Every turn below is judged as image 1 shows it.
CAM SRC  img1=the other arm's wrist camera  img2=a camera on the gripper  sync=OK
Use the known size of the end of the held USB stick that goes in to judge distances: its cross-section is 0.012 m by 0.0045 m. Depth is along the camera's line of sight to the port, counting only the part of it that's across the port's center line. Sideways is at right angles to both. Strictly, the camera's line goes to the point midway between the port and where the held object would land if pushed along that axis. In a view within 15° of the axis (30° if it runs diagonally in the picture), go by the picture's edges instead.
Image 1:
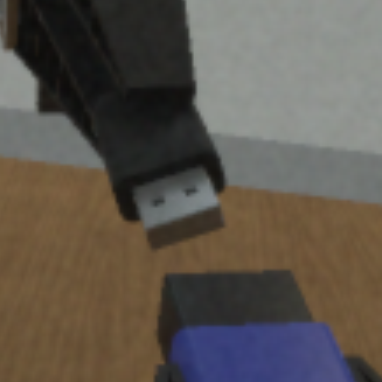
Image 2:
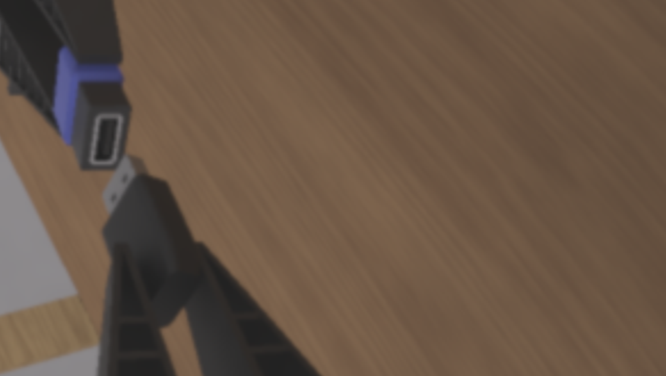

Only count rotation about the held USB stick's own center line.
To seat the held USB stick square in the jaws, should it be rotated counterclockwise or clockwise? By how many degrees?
19.8° clockwise

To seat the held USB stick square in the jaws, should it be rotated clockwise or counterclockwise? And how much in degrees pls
19.8° clockwise
